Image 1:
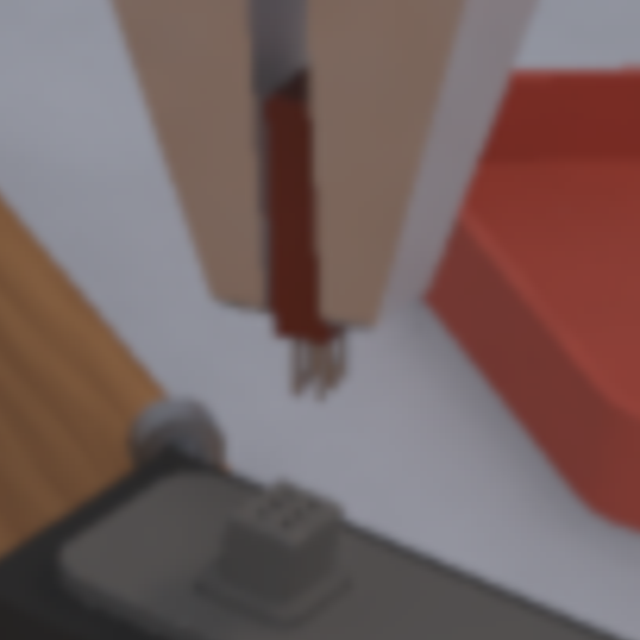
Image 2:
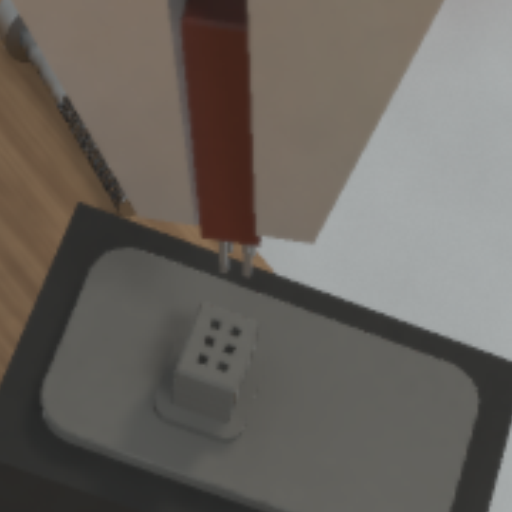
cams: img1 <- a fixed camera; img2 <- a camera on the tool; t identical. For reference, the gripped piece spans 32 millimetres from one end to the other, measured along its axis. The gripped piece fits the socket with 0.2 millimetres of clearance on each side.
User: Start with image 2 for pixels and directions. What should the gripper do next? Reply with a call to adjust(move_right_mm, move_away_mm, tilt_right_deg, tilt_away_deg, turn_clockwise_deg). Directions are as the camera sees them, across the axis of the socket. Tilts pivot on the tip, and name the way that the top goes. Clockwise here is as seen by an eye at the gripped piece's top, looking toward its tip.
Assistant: adjust(0.0, -3.5, 10, 2, 5)
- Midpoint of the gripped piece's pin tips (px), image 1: [321, 386]
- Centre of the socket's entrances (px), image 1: [286, 508]
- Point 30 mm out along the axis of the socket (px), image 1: [333, 239]
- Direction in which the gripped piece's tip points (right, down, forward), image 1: [0.08, 0.90, 0.42]
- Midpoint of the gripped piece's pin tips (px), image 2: [240, 251]
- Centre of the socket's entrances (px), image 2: [219, 345]
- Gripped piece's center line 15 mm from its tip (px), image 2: [236, 145]
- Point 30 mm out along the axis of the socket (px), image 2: [262, 155]
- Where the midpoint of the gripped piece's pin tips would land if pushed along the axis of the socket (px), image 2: [225, 320]
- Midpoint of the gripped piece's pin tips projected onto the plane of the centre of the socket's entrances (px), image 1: [301, 495]

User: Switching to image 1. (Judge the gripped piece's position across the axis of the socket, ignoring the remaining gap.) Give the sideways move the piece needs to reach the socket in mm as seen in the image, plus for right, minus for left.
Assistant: -1.2 mm
